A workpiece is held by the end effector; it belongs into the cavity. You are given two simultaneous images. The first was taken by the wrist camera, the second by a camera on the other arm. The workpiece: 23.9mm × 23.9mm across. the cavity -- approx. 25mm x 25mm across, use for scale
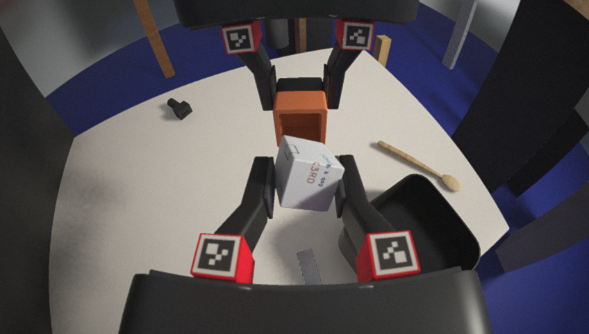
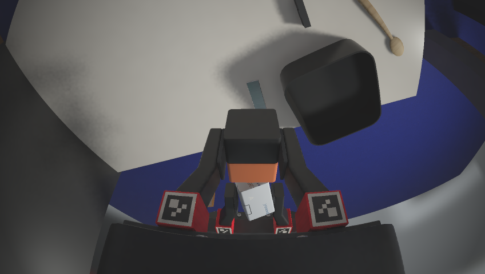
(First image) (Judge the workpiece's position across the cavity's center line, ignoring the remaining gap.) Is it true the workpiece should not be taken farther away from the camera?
Yes
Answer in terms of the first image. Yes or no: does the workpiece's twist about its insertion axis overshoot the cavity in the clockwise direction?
Yes
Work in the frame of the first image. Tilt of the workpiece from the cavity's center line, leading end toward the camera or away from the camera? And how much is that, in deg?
24 degrees away
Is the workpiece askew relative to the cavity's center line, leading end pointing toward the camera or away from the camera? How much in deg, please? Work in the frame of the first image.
24 degrees away
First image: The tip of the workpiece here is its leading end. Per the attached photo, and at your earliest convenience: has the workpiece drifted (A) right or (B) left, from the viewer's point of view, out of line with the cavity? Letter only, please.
B
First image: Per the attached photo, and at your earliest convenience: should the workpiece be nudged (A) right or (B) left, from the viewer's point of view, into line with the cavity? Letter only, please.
A
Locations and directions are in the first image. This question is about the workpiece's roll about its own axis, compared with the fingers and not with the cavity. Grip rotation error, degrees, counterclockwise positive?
-17°
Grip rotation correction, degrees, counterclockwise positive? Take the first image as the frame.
+17°
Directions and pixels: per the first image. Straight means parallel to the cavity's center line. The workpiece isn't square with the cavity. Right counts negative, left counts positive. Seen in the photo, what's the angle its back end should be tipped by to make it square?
12°
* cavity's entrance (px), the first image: (300, 129)
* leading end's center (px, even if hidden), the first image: (297, 159)
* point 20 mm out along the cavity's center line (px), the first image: (300, 153)
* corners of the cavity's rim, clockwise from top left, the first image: (278, 113), (322, 113), (320, 144), (281, 144)
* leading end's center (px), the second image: (250, 180)
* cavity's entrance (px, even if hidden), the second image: (252, 165)
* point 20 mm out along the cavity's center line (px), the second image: (252, 181)
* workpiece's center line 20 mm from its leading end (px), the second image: (255, 199)
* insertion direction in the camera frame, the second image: [-0.04, -0.77, -0.64]
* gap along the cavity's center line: 21.6 mm
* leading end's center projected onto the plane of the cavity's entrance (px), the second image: (250, 163)
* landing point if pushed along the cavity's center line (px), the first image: (298, 132)
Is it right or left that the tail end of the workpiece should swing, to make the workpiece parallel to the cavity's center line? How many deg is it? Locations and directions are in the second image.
12 degrees left
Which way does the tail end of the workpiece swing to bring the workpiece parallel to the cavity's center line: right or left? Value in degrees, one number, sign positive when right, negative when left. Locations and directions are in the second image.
-12
